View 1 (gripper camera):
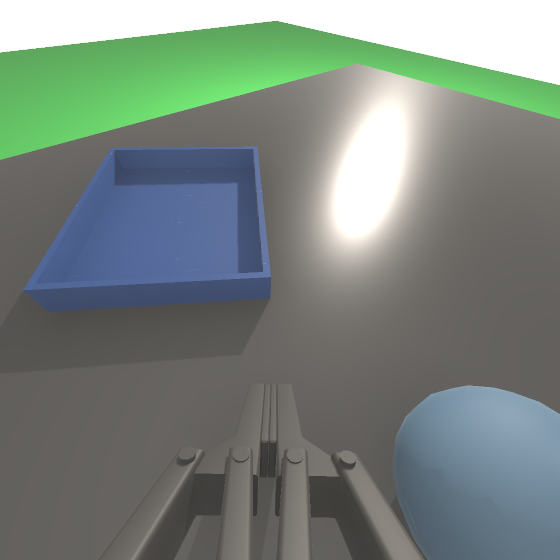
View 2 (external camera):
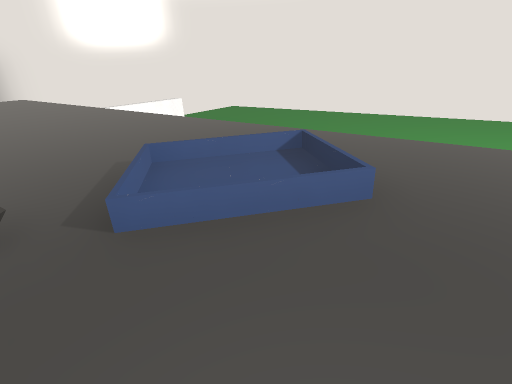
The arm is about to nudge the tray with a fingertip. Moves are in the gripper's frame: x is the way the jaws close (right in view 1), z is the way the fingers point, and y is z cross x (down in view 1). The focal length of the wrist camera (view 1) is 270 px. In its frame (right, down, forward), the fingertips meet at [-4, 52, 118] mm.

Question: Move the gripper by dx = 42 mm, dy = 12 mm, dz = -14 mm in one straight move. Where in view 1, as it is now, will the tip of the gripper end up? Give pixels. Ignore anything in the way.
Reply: [375, 451]

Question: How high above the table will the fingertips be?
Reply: 10 mm

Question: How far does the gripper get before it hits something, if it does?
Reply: About 19 mm

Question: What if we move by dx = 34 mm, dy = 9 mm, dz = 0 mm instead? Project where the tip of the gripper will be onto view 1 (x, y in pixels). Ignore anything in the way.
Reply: [345, 418]

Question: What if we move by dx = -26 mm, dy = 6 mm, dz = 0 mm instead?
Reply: [211, 409]

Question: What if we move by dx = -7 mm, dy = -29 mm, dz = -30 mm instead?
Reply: [249, 373]

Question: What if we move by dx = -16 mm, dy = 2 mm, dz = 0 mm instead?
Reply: [234, 400]

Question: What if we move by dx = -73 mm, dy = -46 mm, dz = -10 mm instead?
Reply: [71, 295]
